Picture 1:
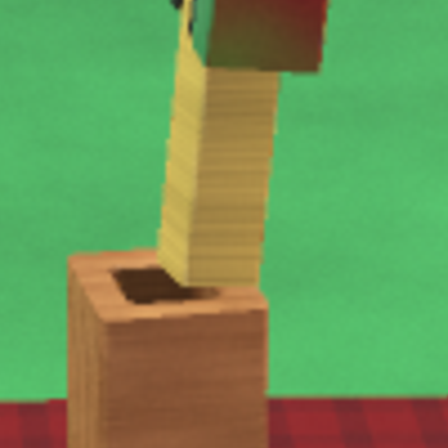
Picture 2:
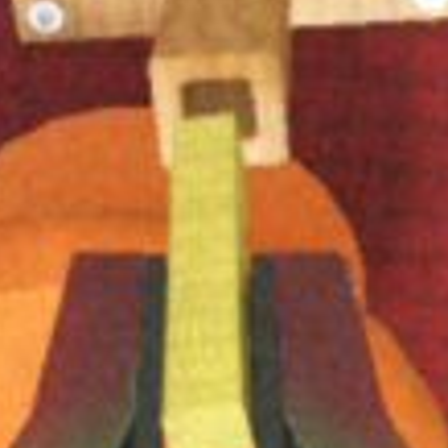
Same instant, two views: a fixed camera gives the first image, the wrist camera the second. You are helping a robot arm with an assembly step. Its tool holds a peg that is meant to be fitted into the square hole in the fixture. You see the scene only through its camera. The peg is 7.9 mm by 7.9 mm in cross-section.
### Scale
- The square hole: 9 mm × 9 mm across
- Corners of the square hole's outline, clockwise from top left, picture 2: (179, 82), (251, 78), (257, 140), (187, 143)
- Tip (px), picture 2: (209, 141)
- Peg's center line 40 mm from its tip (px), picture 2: (208, 409)

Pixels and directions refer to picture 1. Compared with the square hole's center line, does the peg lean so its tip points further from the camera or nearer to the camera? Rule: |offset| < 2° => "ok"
Nearer

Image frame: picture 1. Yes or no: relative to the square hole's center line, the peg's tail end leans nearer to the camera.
No
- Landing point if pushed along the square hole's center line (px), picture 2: (209, 136)
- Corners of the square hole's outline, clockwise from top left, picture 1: (109, 266), (200, 259), (224, 296), (131, 303)

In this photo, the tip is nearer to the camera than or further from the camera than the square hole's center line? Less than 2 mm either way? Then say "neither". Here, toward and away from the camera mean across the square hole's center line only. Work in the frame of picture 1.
neither
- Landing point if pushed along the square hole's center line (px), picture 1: (207, 284)
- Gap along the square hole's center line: 1.2 mm
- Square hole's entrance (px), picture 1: (166, 281)
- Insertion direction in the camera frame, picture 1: [0.00, 0.98, 0.19]
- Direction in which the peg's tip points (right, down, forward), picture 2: [-0.02, -0.49, 0.87]
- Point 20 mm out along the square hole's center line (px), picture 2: (207, 210)
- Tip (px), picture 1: (207, 272)

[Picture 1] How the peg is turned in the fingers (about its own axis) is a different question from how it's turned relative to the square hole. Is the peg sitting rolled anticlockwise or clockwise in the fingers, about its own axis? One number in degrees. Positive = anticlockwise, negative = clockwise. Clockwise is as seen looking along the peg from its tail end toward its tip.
11

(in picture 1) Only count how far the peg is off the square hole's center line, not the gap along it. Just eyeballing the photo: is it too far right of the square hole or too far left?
It's too far right.

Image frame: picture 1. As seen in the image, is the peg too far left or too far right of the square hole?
Too far right

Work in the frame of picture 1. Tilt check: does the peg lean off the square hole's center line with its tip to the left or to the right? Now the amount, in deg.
Left, 5°

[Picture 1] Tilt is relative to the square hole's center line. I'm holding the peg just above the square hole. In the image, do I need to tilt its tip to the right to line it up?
Yes
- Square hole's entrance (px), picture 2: (219, 111)
